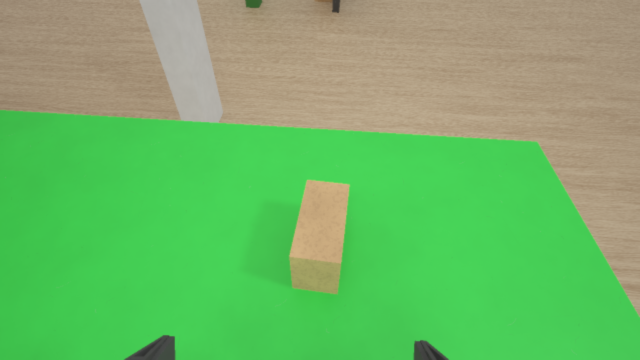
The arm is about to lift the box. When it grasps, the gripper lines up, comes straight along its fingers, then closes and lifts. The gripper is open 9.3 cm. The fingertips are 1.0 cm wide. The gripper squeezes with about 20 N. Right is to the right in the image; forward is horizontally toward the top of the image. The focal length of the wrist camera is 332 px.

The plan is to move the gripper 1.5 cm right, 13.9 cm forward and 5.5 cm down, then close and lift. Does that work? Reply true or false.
false
